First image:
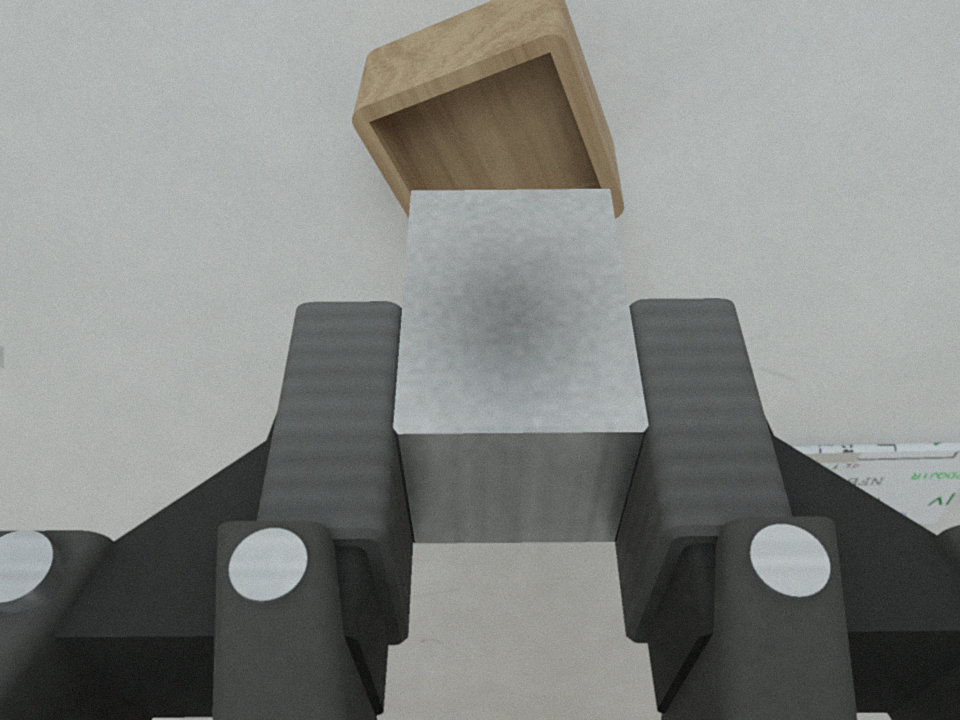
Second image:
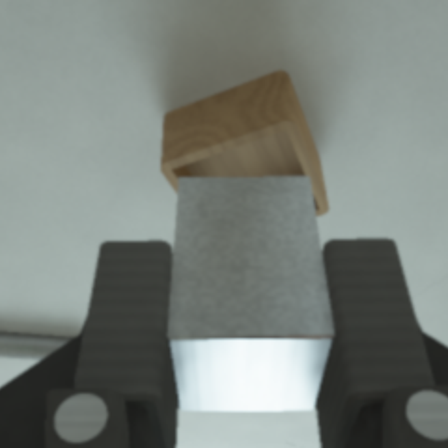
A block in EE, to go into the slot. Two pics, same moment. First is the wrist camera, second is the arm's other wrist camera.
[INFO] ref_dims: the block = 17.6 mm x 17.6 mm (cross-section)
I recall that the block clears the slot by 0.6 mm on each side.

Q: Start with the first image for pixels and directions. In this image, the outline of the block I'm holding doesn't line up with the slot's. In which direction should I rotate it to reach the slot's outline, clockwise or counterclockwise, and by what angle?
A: Counterclockwise, 22°.
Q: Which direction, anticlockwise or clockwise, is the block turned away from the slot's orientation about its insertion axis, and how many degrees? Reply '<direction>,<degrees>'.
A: clockwise,22
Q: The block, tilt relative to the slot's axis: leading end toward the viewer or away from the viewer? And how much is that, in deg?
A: toward, 4 deg
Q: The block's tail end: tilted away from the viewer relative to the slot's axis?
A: yes
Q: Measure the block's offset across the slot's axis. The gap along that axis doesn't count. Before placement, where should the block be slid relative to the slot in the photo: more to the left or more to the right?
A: It should be slid more to the left.
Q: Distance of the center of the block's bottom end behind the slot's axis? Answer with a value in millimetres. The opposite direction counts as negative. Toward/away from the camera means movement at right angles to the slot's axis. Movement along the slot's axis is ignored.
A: 3.8
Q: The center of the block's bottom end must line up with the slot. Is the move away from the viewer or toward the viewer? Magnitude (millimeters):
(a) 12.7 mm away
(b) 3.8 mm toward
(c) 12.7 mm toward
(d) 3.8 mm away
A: b
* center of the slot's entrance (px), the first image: x=493, y=166
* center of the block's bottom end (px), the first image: x=508, y=259
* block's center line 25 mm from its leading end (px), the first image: x=517, y=484
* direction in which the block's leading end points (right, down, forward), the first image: [0.00, -0.78, 0.62]
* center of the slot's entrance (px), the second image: x=248, y=190
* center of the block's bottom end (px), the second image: x=243, y=221
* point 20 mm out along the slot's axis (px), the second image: x=256, y=292
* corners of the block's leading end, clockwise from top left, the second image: x=178, y=176, x=309, y=174, x=297, y=260, x=186, y=261
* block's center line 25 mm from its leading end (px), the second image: x=248, y=372
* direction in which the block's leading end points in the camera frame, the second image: [0.00, -0.78, 0.62]
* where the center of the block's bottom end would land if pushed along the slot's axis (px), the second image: x=239, y=173
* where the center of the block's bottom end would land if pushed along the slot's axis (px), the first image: x=508, y=197
